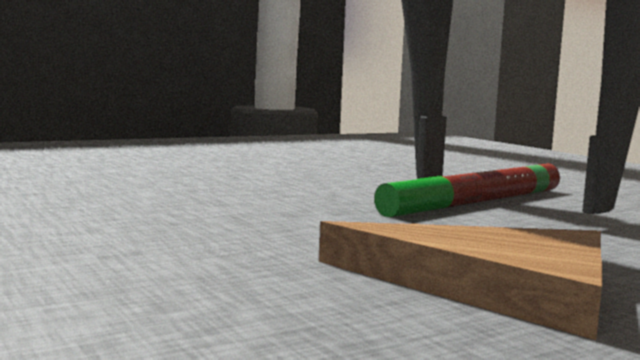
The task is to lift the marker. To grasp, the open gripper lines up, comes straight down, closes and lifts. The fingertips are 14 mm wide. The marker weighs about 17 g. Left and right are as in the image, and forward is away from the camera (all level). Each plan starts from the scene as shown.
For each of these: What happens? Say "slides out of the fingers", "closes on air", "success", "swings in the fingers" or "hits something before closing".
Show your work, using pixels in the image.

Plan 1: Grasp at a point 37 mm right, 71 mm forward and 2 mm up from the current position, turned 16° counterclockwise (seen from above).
Open fingertips: [462, 162] and [621, 181]
Their height above the table: 10 mm
Way in: clear.
The fingers overlap it by 6 mm from their tips.
They meet a corner or a slope.
That's too steep for friction to hold.
Answer: slides out of the fingers

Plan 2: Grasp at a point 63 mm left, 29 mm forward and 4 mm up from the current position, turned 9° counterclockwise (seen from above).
Open fingertips: [311, 162] and [452, 185]
Their height above the table: 12 mm
Way in: a finger hits the marker at [462, 177].
Answer: hits something before closing

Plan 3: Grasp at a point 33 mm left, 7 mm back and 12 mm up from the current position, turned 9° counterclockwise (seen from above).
Open fingertips: [368, 159] and [535, 184]
Their height above the table: 19 mm
Way in: clear.
Between the pads: nothing. They close 3 mm short of it.
Answer: closes on air
